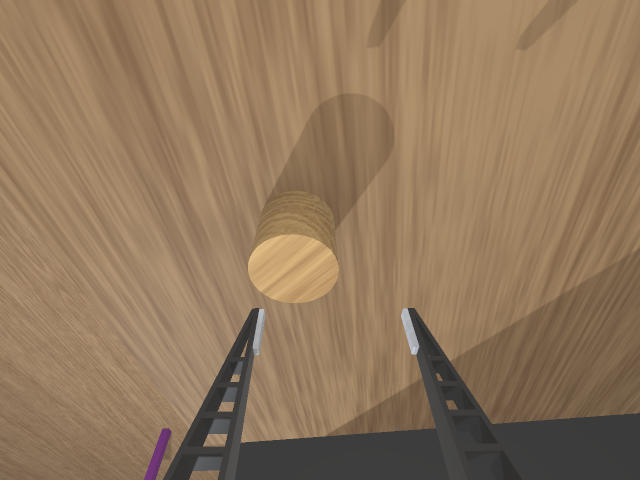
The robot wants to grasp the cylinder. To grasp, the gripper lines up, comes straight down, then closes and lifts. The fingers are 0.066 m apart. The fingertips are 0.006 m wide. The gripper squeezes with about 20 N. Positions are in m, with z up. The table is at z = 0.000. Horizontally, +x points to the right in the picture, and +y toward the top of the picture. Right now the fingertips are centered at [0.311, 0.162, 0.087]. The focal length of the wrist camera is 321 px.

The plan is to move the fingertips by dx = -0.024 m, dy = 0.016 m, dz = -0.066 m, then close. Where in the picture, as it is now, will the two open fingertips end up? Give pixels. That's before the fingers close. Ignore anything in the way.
[236, 212] and [343, 213]

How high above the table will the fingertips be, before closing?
0.021 m

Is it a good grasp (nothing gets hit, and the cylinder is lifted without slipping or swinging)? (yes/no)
no

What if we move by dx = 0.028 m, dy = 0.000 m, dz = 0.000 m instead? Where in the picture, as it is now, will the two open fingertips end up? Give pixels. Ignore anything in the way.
[323, 311] and [459, 311]

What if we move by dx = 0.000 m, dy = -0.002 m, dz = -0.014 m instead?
[268, 294] and [394, 294]

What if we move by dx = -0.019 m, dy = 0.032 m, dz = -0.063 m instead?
[239, 191] and [352, 192]

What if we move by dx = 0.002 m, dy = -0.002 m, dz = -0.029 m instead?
[274, 275] and [392, 275]

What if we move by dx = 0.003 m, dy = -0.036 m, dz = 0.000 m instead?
[277, 356] and [398, 356]

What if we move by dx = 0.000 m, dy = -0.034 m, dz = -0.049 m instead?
[279, 290] and [378, 290]

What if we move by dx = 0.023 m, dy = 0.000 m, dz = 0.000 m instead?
[312, 311] and [448, 311]

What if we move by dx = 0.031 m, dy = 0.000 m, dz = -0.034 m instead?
[326, 266] and [442, 266]
